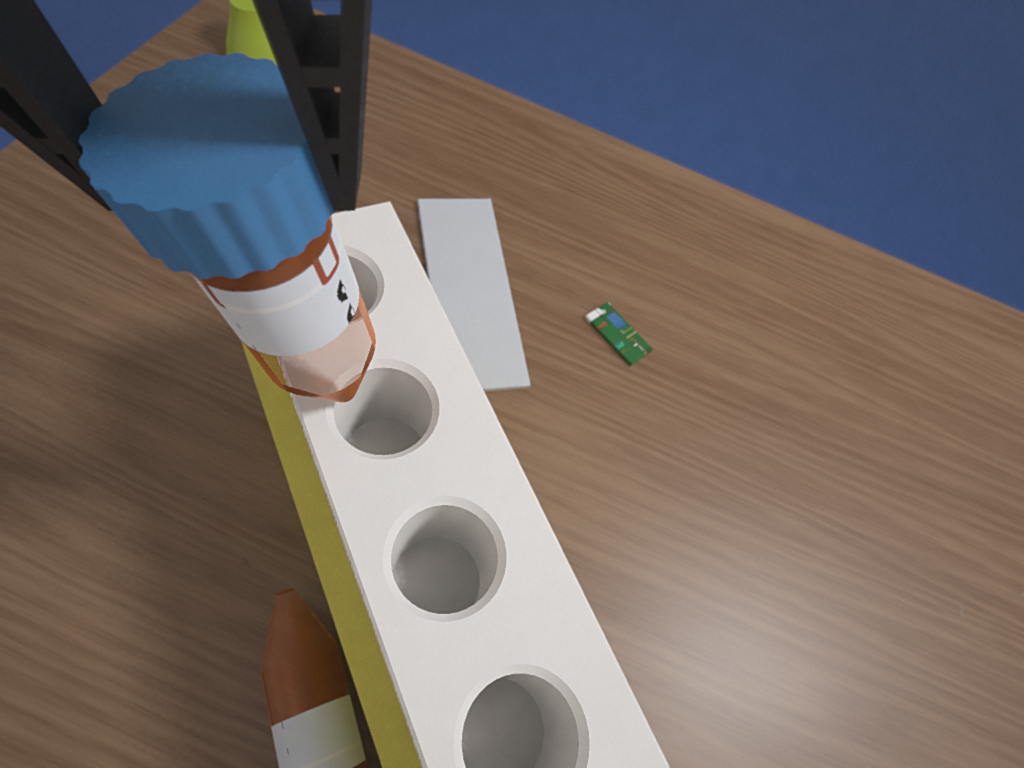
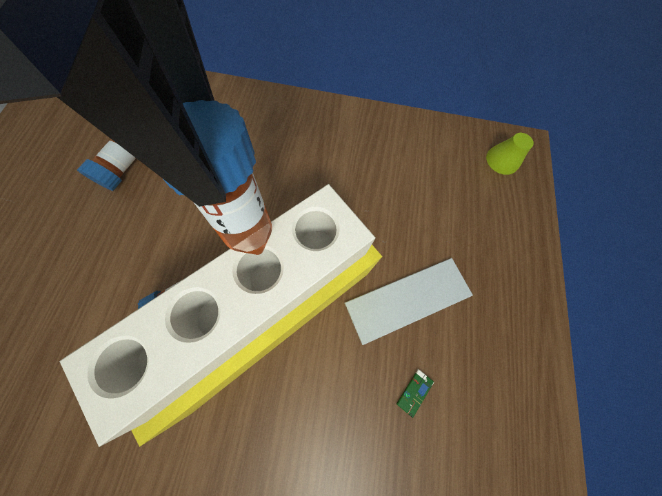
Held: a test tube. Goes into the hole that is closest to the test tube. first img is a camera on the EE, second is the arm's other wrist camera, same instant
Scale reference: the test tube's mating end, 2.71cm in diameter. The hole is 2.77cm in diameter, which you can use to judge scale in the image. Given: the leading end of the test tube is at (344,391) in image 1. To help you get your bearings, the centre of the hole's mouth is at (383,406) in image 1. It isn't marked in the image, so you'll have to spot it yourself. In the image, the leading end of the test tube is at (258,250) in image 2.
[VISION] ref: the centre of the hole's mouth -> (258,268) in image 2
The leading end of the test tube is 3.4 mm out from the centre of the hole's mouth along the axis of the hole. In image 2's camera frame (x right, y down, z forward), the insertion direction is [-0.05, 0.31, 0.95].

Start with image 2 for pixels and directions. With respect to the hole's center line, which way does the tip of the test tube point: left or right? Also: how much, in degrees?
Right, 3 degrees
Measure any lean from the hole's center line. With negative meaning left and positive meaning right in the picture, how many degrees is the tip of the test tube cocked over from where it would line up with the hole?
3°
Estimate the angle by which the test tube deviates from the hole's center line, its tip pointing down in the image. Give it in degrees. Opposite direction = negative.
9
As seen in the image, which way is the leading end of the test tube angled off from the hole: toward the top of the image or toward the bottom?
bottom
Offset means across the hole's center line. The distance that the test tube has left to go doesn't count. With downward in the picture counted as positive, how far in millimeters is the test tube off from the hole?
-11.1 mm
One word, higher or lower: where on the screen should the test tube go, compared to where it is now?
lower
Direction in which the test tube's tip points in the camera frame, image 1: [0.00, 0.46, 0.89]
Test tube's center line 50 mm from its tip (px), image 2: (231,200)
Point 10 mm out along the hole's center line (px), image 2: (254,264)
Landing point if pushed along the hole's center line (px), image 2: (259,251)
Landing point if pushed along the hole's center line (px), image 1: (345,397)
